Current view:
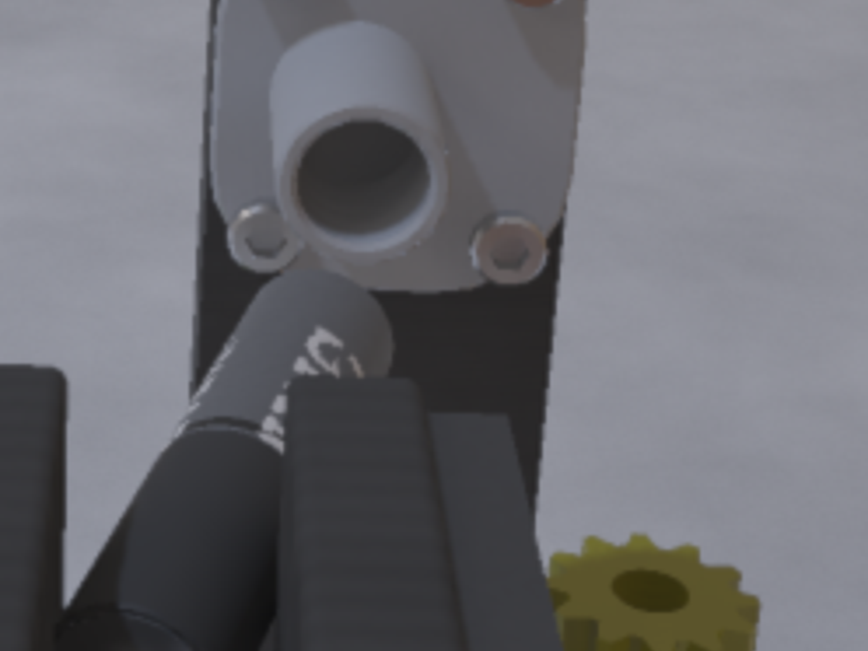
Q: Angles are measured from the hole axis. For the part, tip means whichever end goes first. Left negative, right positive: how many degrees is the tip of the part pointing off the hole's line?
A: 16°

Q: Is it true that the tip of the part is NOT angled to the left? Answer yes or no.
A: yes

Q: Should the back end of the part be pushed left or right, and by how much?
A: Right, 16°

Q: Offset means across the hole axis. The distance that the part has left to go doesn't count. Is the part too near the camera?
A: Yes

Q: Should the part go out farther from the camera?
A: Yes

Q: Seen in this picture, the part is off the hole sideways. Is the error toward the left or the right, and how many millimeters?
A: Toward the left, 5 mm

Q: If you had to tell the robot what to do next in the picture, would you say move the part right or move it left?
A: I'd say move it right.

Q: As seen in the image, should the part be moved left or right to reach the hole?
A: Right

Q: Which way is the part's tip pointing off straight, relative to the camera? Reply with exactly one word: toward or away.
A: away

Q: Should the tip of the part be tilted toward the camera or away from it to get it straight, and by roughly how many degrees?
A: Toward the camera, 3°

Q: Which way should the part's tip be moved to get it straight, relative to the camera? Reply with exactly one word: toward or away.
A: toward
